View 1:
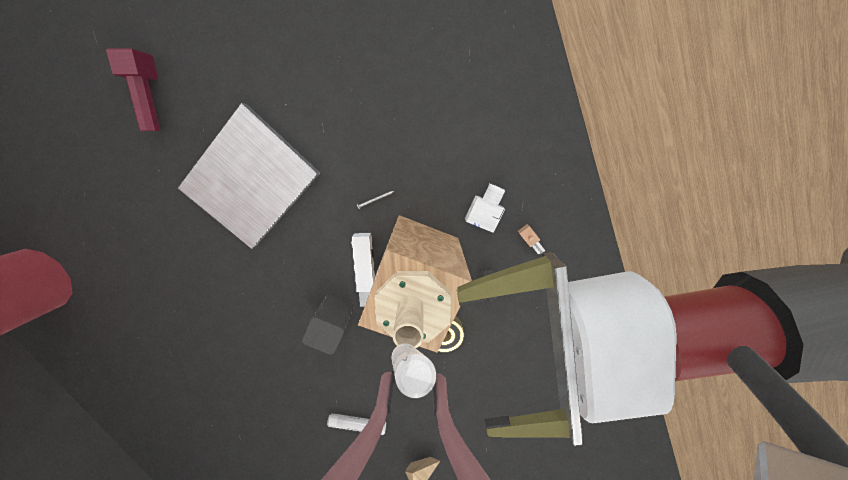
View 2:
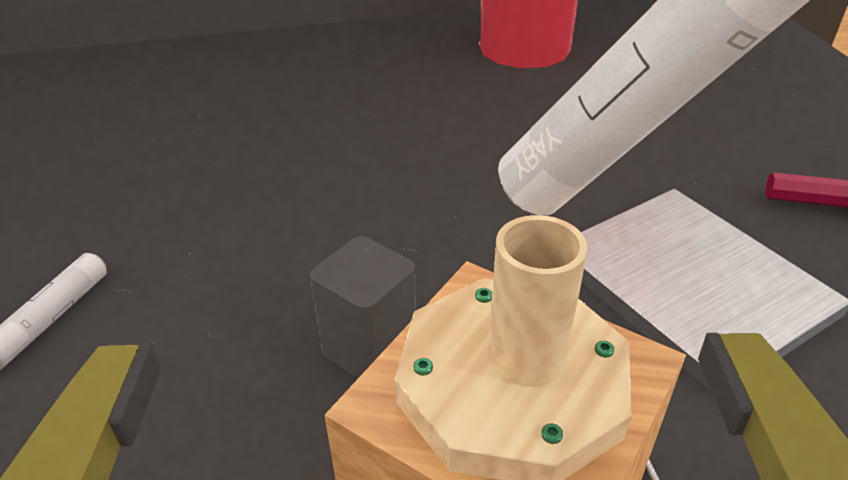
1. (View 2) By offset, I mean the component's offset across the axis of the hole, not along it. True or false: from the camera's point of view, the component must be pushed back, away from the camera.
False

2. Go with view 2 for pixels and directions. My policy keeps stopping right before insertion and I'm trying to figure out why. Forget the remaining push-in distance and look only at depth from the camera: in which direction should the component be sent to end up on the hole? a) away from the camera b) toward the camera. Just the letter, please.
b

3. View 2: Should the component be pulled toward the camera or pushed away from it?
pulled

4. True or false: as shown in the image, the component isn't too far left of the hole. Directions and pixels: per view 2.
False

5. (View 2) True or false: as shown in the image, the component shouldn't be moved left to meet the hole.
True

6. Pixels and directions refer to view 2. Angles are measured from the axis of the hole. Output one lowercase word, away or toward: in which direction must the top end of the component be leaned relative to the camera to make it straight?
away

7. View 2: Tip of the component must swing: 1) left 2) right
2

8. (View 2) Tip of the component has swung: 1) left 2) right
1

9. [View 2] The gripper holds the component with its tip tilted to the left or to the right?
The tip is tilted to the left.
